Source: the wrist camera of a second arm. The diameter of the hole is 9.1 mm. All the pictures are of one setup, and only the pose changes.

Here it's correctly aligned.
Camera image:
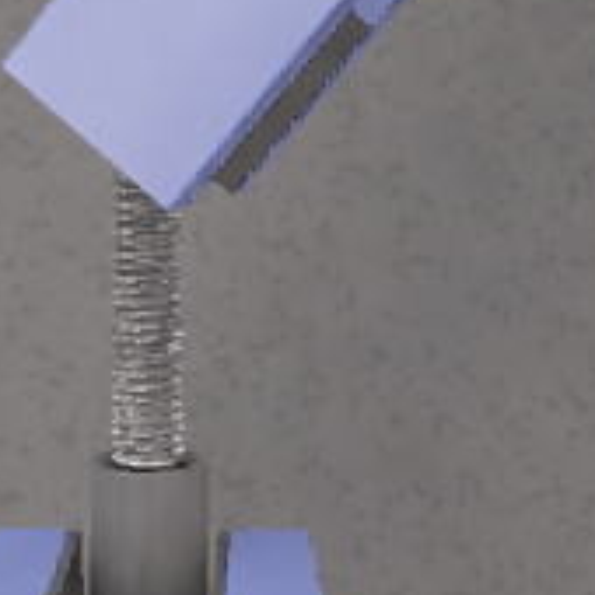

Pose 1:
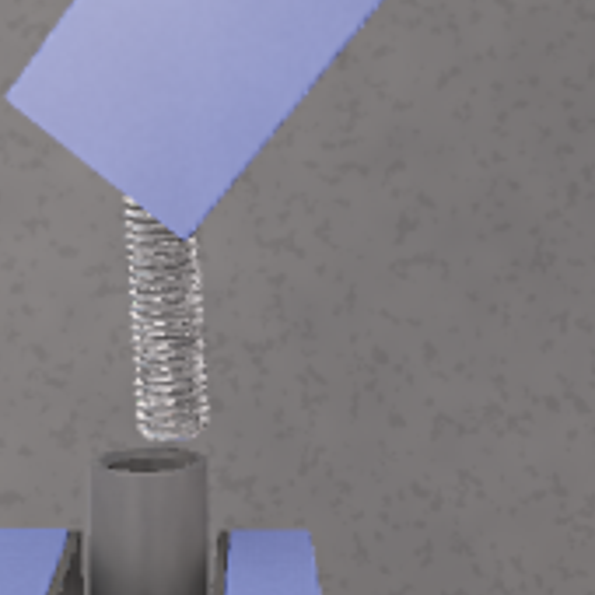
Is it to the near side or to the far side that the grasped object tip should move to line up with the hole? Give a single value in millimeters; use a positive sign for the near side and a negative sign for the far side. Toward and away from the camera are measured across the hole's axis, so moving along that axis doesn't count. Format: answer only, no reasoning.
2.5

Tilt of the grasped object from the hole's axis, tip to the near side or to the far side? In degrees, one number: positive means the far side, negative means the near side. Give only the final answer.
12
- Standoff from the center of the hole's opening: 3.1 mm

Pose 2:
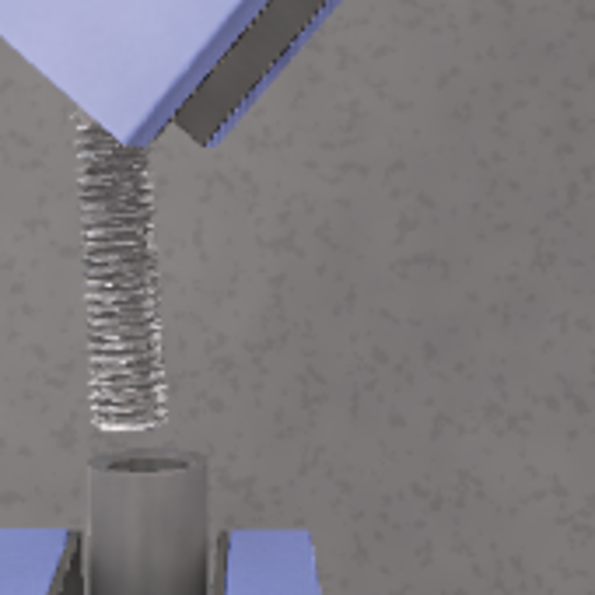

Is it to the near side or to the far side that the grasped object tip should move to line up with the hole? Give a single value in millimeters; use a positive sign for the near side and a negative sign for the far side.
-7.9

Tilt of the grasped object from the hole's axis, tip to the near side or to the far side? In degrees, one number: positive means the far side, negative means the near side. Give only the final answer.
2
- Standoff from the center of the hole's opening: 5.9 mm

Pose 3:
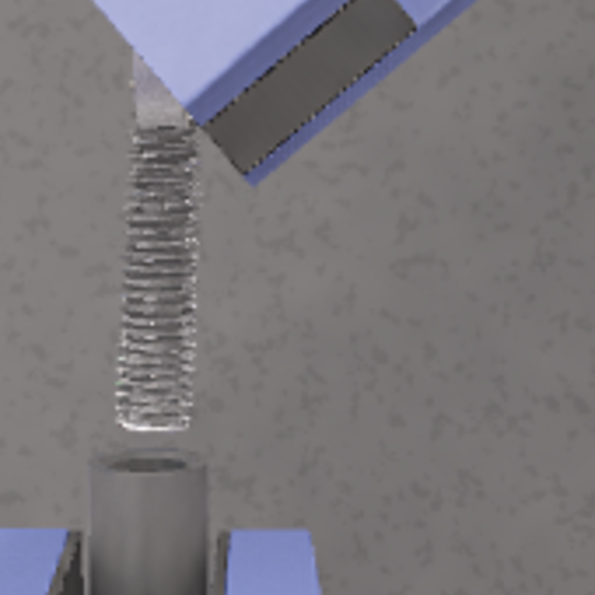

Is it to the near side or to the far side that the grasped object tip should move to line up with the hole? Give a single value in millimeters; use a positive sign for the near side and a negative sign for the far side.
-8.0

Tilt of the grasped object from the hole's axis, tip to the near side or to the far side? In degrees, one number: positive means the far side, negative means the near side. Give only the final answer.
0
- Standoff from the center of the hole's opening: 5.6 mm

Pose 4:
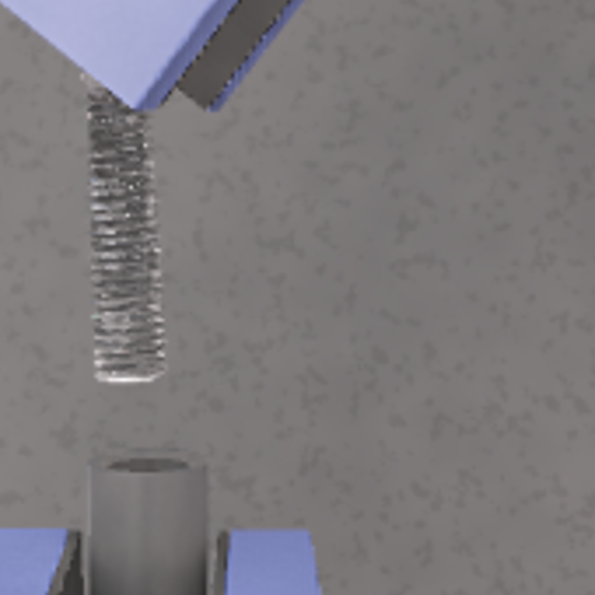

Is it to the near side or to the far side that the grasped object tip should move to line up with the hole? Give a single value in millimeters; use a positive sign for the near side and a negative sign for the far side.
1.0

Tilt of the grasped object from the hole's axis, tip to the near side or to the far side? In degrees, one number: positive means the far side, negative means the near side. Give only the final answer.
1
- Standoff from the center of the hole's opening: 9.1 mm

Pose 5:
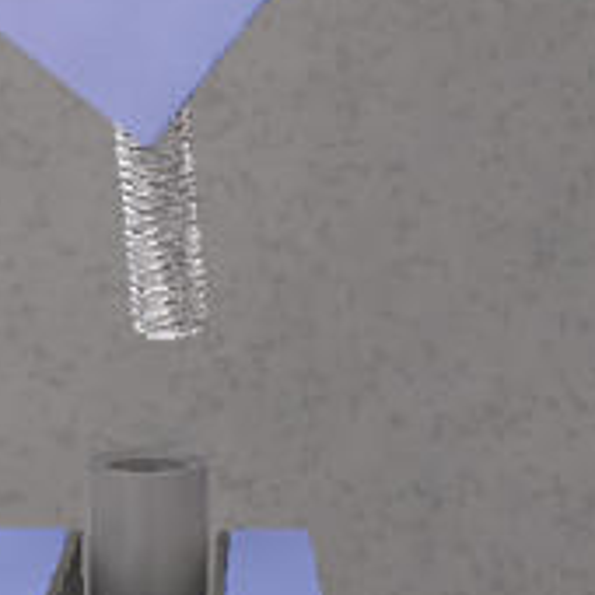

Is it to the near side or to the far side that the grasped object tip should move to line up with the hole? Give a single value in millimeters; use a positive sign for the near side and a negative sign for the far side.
-2.4

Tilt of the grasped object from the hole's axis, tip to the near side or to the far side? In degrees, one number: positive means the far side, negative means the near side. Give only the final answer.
19
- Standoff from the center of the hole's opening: 15.3 mm
